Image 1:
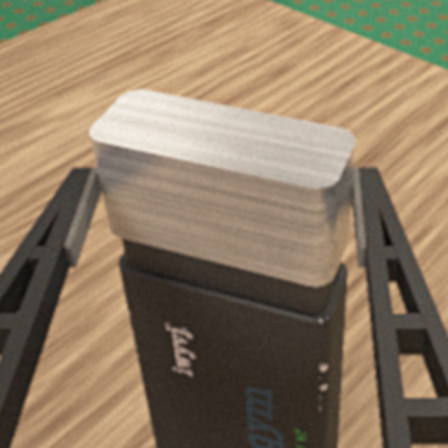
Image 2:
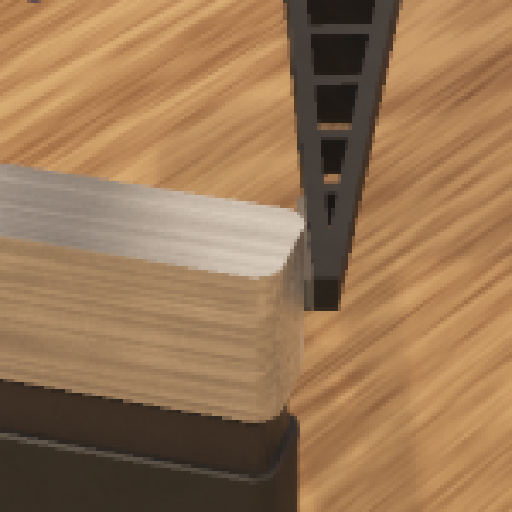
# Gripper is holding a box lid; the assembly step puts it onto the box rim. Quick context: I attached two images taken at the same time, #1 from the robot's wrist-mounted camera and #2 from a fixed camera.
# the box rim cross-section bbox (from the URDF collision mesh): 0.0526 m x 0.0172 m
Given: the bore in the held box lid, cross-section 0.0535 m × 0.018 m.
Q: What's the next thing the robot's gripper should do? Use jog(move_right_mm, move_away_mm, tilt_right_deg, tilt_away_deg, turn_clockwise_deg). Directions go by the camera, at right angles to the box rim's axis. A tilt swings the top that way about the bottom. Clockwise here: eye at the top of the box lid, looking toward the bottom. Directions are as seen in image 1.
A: jog(0.2, -0.1, 0, 0, 0)

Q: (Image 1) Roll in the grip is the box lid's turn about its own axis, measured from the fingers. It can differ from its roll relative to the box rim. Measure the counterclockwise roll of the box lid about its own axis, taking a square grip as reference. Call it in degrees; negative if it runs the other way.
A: -19
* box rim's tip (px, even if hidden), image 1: (230,236)
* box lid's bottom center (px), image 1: (228,230)
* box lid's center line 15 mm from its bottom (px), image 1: (225,183)
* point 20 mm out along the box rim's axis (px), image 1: (225,171)
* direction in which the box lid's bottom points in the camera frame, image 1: [0.00, 0.81, 0.59]
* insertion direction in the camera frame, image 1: [0.00, 0.81, 0.59]
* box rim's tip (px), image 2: (127,372)
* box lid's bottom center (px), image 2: (128,363)
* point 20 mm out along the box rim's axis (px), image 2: (126,272)
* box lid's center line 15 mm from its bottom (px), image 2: (127,289)
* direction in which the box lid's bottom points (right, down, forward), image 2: [-0.02, 0.86, 0.52]
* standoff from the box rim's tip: 1.7 mm
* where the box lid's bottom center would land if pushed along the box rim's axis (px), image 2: (129,372)
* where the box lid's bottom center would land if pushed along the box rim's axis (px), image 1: (229,235)
